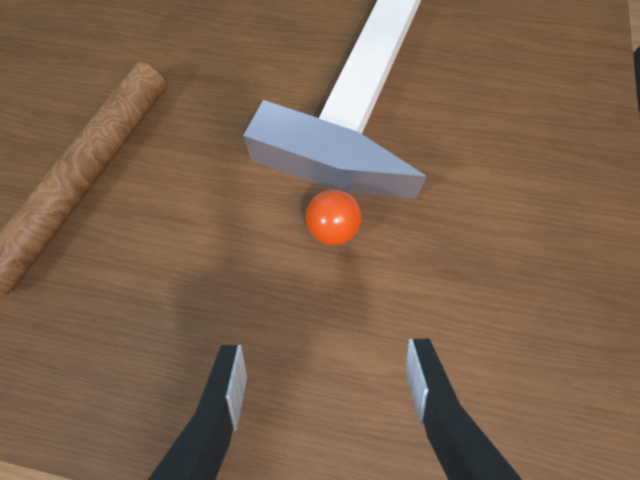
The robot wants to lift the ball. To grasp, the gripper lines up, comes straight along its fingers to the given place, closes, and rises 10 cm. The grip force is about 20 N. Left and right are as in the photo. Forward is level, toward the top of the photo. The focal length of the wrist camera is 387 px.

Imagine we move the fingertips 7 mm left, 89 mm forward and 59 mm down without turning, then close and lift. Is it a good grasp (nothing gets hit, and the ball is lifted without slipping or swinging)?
Yes
